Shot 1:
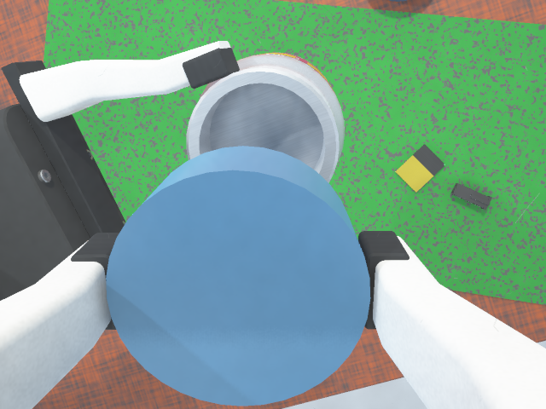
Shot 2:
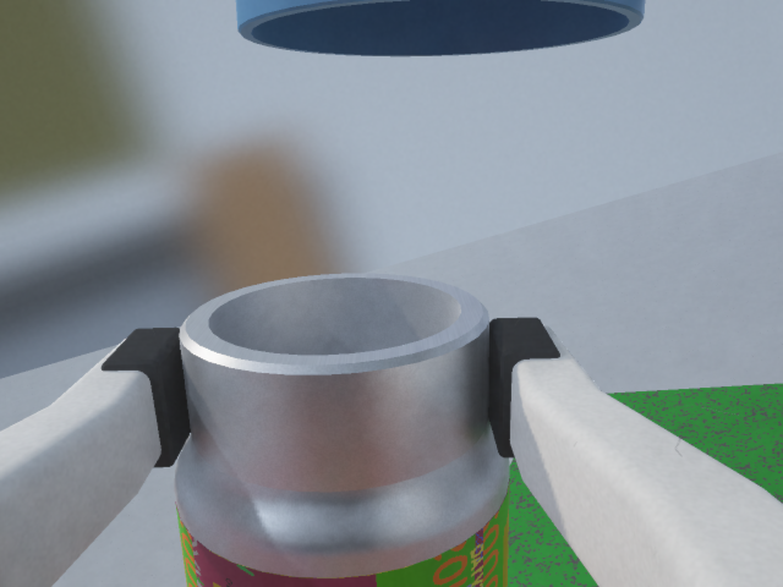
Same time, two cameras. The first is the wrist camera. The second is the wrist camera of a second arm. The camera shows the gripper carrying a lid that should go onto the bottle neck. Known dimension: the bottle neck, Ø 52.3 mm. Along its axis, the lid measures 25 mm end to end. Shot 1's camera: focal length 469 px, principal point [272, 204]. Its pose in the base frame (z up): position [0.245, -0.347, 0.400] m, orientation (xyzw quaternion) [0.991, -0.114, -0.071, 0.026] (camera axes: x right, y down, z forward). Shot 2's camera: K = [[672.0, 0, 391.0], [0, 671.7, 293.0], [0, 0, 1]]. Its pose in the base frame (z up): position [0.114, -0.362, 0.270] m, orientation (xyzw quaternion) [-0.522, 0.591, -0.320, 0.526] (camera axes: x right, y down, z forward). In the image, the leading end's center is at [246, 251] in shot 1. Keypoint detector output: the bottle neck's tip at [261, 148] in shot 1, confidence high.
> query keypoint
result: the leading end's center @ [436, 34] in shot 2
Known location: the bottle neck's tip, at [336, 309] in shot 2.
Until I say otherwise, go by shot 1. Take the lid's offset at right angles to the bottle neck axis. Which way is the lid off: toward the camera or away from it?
Away from the camera, 17.5 mm.
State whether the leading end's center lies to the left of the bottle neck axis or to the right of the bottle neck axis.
Right
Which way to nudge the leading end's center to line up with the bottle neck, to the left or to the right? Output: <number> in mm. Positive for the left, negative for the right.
6.1
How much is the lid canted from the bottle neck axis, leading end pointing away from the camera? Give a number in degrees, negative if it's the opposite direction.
1
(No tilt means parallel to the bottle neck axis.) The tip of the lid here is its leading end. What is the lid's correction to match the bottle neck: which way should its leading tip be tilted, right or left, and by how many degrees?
Right, 3 degrees
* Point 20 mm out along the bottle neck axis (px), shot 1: [255, 162]
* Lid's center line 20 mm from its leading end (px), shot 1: [239, 287]
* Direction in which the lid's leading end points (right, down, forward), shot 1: [0.02, -0.31, 0.95]
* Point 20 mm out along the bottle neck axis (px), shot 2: [330, 193]
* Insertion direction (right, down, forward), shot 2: [0.03, 0.96, 0.28]
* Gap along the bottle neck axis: 43.3 mm
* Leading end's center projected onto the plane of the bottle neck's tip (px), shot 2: [439, 318]
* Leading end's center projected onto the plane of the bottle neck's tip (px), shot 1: [261, 200]
